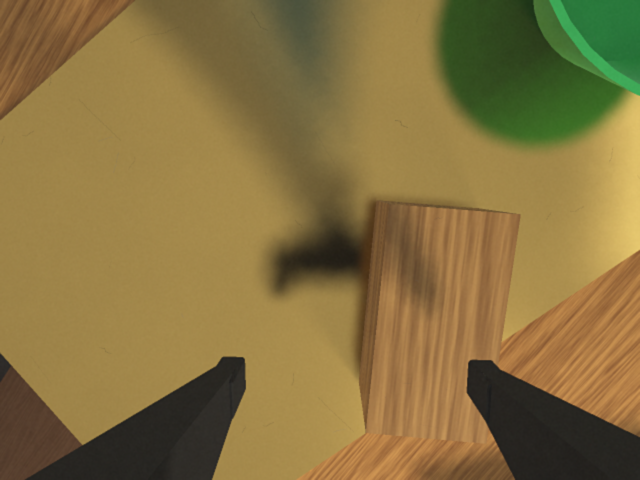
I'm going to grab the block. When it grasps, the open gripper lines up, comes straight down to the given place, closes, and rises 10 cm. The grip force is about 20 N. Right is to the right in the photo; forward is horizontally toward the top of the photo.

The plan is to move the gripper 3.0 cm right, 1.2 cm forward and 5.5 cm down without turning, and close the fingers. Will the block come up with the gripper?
Yes

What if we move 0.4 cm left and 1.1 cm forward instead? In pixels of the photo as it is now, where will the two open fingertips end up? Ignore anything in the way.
(235, 347) and (458, 350)

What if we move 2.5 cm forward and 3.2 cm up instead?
(221, 350) and (507, 353)

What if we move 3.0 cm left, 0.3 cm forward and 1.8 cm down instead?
(189, 347) and (386, 349)

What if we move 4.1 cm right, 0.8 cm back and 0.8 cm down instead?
(345, 382) and (556, 385)

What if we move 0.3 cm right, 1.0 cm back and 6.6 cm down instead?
(276, 336) and (431, 337)

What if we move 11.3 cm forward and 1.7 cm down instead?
(247, 97) and (467, 95)

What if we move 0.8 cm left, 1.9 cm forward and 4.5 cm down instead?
(247, 298) and (421, 299)

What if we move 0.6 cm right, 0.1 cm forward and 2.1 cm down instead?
(268, 350) and (464, 352)
